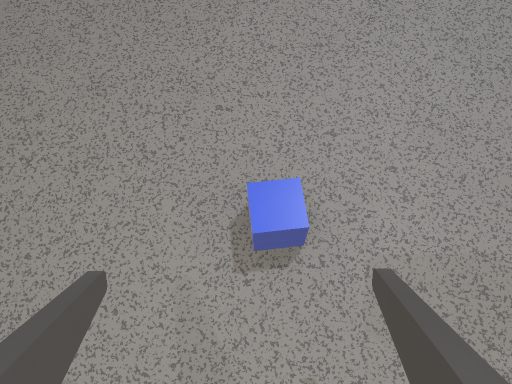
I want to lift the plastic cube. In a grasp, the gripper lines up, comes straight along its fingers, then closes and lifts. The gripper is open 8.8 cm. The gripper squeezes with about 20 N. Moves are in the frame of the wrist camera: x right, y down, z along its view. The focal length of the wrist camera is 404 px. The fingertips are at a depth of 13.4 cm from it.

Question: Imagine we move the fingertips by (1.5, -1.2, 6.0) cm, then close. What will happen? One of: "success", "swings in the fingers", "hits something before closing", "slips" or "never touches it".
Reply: success

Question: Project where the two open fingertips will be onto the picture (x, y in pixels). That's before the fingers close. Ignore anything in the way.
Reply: (184, 226) and (367, 224)

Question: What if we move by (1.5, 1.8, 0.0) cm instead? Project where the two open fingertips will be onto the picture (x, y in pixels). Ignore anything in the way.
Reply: (151, 334) and (417, 332)

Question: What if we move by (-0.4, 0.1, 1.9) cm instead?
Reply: (115, 271) and (347, 269)

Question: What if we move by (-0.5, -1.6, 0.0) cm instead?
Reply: (91, 231) and (357, 229)
